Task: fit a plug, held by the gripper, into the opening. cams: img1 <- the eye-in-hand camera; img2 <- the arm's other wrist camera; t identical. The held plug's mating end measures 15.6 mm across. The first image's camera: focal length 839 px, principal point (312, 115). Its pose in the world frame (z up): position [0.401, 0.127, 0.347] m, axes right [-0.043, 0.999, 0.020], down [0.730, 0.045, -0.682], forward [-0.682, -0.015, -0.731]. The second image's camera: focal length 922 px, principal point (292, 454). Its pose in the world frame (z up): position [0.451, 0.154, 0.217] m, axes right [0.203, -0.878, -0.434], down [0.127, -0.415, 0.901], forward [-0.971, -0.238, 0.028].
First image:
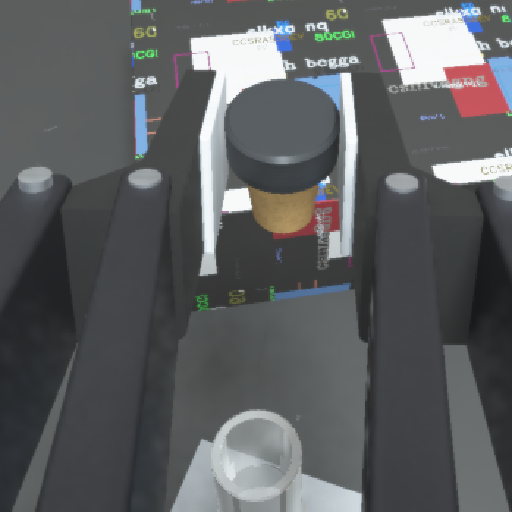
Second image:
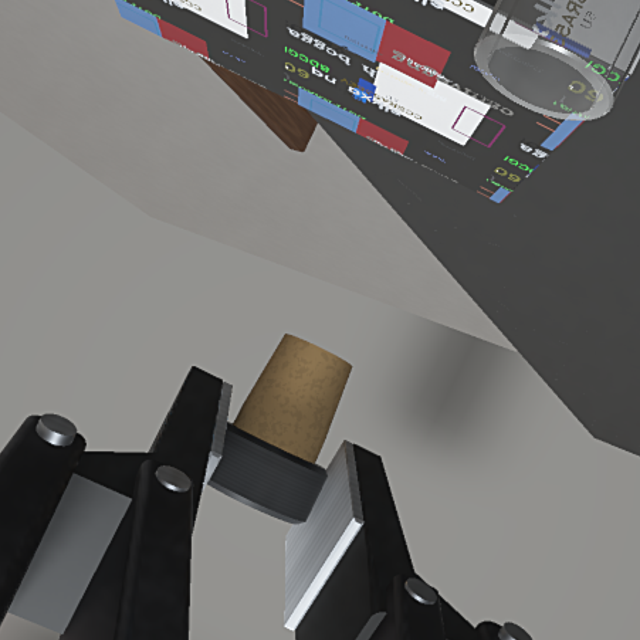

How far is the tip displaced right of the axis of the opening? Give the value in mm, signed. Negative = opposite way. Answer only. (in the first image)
7.7
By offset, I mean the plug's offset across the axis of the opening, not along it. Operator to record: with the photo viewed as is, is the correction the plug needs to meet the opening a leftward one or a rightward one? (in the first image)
Leftward
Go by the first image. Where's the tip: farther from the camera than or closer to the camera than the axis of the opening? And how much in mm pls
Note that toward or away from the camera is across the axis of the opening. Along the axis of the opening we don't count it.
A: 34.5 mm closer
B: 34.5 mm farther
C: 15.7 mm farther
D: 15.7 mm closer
B
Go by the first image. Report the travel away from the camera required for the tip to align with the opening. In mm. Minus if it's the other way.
-34.5
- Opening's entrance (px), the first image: (256, 453)
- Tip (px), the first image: (283, 208)
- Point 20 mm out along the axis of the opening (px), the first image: (253, 414)
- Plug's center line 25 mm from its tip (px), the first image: (282, 128)
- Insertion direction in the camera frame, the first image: [-0.02, 0.68, 0.73]
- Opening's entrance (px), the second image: (541, 81)
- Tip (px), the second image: (318, 350)
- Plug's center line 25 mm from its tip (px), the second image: (256, 480)
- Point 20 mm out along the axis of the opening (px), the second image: (476, 215)
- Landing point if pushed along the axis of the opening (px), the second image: (427, 124)
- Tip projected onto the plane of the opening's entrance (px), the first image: (284, 312)
